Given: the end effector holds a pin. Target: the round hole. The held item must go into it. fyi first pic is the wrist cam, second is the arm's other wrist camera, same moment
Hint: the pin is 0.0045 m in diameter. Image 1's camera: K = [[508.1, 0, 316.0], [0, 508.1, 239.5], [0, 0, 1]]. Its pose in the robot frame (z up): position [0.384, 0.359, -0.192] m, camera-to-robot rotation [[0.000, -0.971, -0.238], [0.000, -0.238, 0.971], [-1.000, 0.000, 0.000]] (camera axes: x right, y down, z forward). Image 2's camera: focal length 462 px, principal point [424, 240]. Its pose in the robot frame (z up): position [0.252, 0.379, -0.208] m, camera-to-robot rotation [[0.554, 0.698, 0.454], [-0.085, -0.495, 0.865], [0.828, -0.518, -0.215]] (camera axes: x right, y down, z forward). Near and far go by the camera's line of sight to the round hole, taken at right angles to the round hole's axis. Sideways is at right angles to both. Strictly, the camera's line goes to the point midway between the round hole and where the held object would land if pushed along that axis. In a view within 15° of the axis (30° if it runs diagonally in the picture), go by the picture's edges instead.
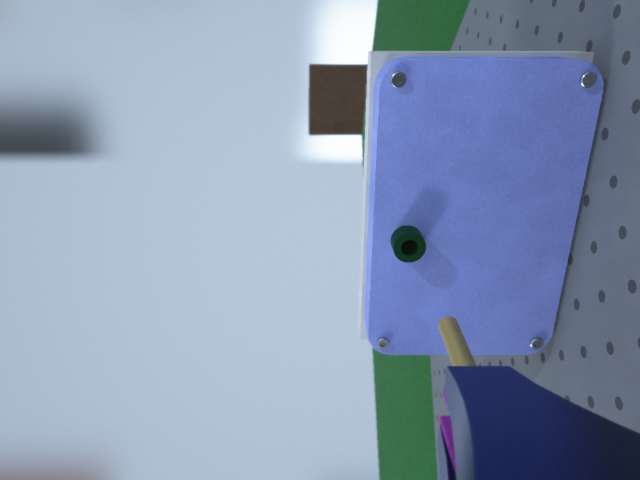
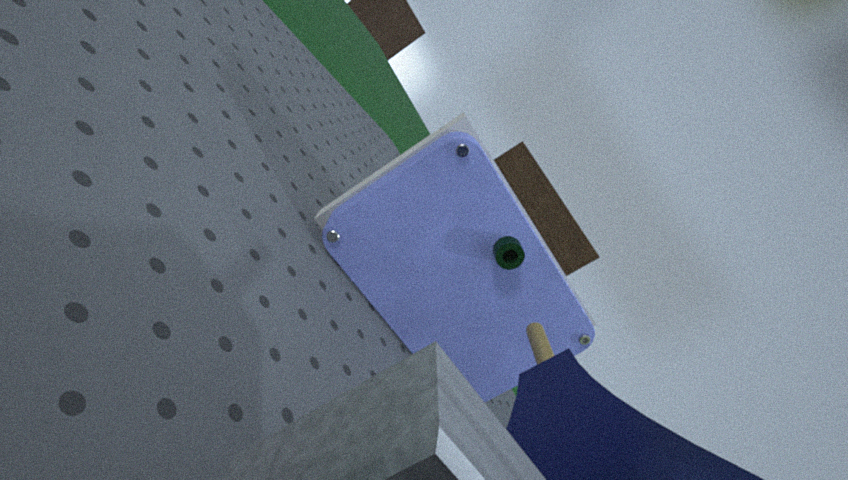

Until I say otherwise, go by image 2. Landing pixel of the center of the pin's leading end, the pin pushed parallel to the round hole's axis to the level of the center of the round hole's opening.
[506, 258]

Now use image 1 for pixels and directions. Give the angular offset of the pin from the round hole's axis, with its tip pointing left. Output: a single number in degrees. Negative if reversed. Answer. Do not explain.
-1

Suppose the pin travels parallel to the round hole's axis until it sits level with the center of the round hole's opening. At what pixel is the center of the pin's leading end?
[414, 248]

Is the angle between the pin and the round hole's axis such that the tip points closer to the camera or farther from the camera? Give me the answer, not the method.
closer

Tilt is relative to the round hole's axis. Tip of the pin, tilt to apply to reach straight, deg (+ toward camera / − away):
-3°

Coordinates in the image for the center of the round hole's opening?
[409, 247]

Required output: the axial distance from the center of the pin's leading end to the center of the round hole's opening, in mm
43 mm

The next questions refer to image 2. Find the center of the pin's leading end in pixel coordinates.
[534, 329]

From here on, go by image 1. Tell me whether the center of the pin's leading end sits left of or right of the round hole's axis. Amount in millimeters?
right, 1 mm

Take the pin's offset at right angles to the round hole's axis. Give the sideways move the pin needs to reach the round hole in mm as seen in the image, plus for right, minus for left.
-1 mm

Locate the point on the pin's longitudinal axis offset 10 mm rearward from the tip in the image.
[458, 351]

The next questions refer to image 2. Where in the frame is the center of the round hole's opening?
[510, 256]

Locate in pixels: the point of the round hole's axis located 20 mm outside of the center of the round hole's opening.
[521, 284]

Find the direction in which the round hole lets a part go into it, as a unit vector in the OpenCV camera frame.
[0.00, -0.38, 0.92]

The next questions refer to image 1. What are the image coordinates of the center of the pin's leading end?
[447, 323]

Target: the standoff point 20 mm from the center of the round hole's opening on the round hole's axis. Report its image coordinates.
[422, 277]

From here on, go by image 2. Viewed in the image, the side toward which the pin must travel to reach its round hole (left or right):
Right
